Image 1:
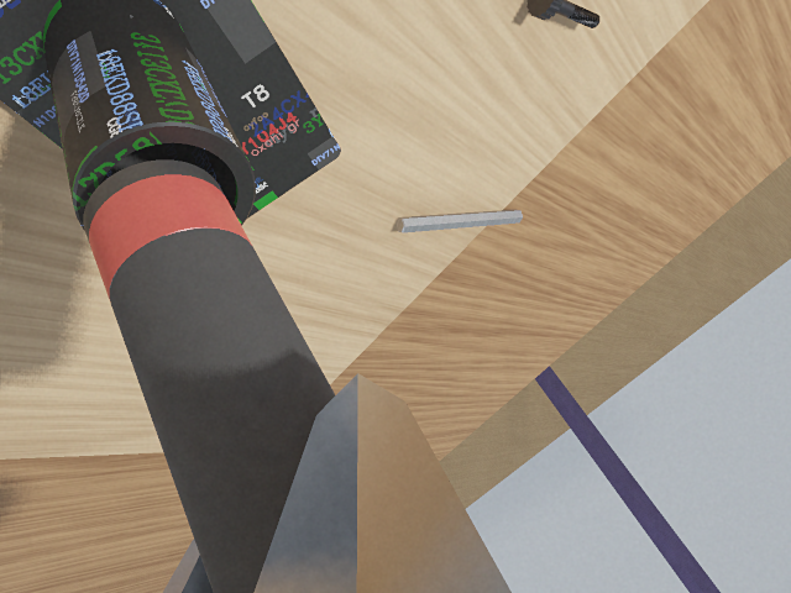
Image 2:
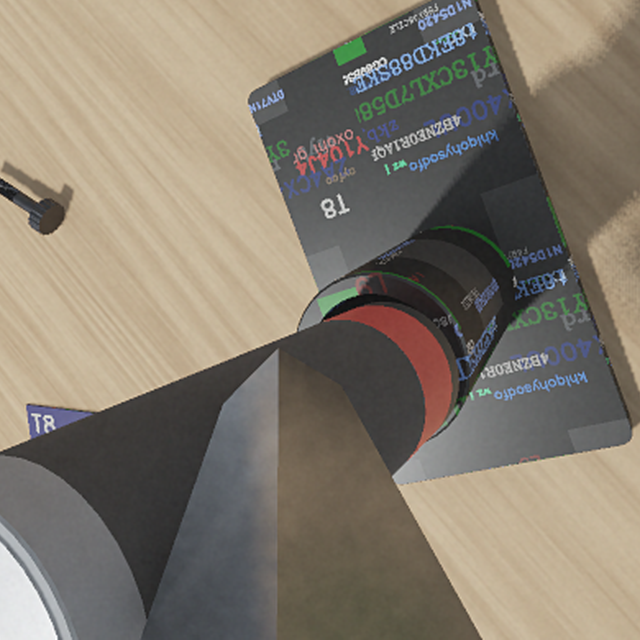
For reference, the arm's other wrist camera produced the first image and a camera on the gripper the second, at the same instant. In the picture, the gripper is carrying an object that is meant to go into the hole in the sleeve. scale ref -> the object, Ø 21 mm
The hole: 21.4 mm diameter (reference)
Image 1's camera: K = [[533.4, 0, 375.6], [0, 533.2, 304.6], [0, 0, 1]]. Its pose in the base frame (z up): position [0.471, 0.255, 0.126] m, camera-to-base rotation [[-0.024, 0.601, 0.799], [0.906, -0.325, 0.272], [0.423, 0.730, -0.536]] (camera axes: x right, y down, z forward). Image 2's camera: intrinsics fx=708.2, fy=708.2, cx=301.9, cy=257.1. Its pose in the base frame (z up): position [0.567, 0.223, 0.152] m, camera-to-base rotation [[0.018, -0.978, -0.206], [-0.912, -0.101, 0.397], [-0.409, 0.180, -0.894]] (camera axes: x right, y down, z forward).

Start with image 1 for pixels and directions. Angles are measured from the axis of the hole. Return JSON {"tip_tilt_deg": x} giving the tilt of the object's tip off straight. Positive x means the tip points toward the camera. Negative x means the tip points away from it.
{"tip_tilt_deg": 4}
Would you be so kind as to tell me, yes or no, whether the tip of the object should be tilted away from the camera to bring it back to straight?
Yes
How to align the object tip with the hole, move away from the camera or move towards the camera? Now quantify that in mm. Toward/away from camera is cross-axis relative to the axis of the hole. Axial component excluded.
Away, 0.1 mm
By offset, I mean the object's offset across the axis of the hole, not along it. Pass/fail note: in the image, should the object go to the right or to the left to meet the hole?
To the right
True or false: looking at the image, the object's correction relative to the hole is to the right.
True
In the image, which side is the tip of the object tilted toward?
Left
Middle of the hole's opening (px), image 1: (171,201)
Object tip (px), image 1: (157,213)
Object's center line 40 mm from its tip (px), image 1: (256,431)
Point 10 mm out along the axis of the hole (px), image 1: (186,243)
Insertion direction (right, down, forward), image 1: [-0.42, -0.73, 0.54]
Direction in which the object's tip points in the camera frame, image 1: [-0.49, -0.74, 0.46]
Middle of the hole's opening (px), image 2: (376,363)
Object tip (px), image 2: (389,372)
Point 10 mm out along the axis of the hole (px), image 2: (354,385)
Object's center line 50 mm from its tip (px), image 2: (171,516)
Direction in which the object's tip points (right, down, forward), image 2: [0.48, -0.10, 0.87]
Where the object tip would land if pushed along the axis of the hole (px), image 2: (393,367)
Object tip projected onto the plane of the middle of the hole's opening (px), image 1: (154,204)
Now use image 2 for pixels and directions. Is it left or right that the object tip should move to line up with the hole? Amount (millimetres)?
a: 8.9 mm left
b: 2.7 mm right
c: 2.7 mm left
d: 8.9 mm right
c
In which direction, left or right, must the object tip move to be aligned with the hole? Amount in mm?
Left, 2.7 mm
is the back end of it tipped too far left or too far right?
left
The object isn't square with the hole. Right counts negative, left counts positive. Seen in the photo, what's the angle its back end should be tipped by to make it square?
-4°
